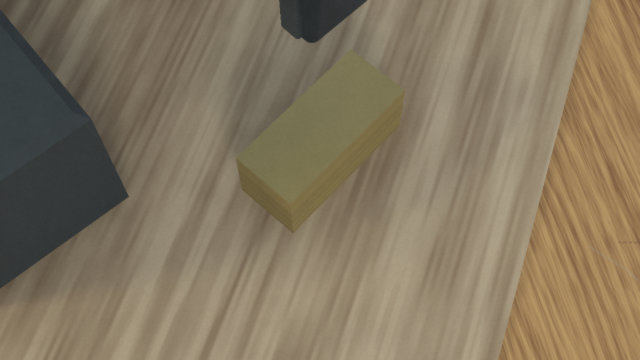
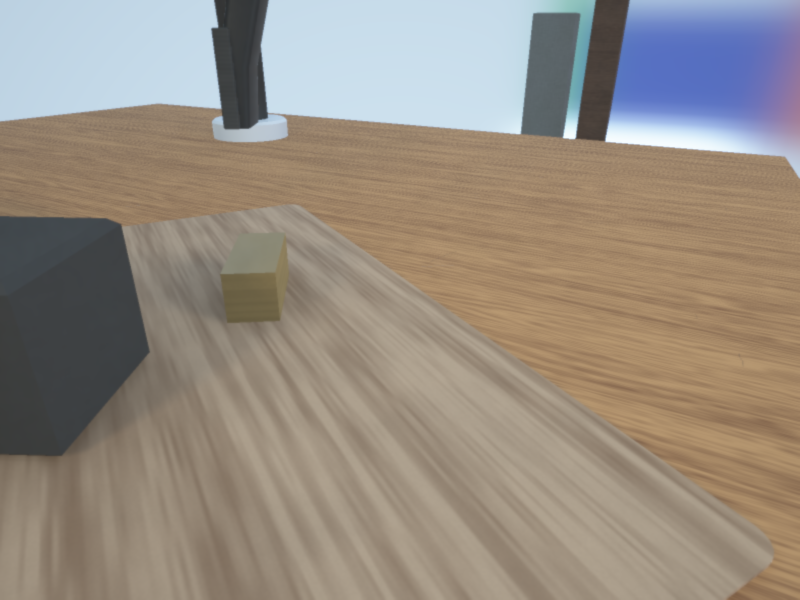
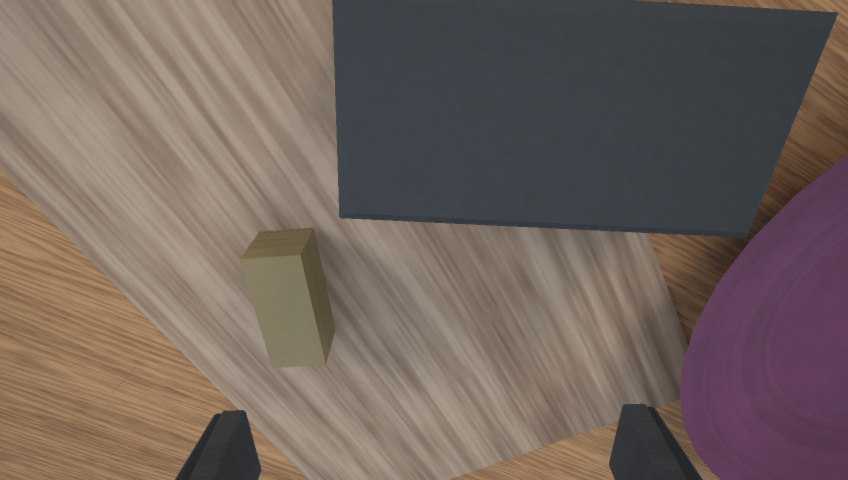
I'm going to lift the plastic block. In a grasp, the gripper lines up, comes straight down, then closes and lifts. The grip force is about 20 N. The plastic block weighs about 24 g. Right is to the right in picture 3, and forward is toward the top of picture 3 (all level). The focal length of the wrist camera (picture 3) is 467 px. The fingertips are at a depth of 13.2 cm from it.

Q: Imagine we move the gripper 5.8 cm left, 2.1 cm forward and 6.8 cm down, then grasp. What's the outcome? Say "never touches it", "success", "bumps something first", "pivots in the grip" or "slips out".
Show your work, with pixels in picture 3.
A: Open fingertips: (156, 258) and (414, 253)
Their height above the table: 0.9 cm
Way in: clear.
The fingers overlap it by 1.4 cm from their tips.
Width at the pads: 2.3 cm
Once gripped, the pads press on it head-on.
Weight: about 24 g
Center of mass: (292, 298), 1.9 cm horizontally from the middle of where it's gripped
The pads can hold that.
Answer: success

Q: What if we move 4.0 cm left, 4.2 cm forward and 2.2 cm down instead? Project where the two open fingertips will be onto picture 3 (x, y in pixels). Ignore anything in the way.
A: (114, 273) and (471, 266)
